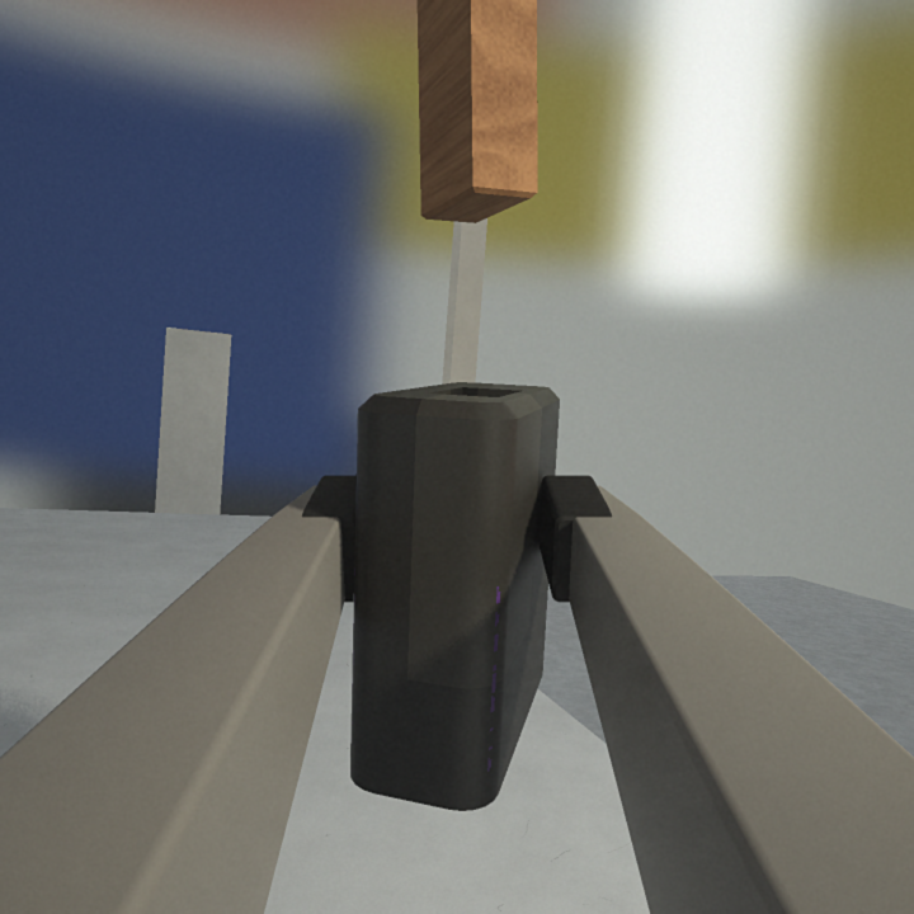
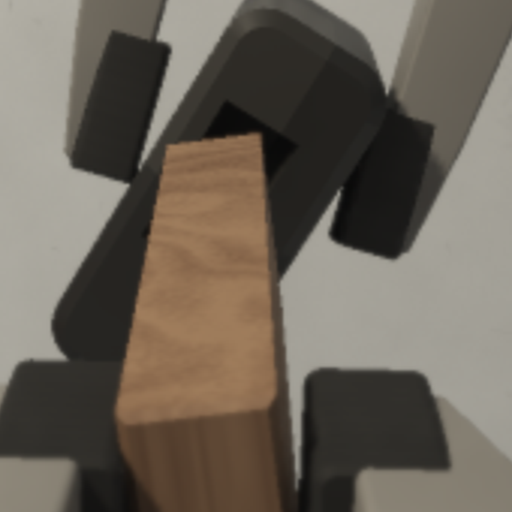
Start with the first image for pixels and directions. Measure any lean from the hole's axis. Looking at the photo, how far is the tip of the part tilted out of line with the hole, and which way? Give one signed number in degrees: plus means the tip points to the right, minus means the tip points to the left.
3°
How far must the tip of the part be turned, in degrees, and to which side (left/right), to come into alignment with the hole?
3 degrees, left
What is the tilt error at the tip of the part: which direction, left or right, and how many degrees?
Right, 3°
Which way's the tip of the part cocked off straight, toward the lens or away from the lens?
Toward
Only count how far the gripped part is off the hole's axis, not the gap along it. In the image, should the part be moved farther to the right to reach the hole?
Yes
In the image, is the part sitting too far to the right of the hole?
No
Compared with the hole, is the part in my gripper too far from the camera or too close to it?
It's too close to the camera.
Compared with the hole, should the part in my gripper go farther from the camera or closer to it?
It should go farther from the camera.
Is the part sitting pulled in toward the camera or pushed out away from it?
Pulled in toward the camera, 1.5 mm.
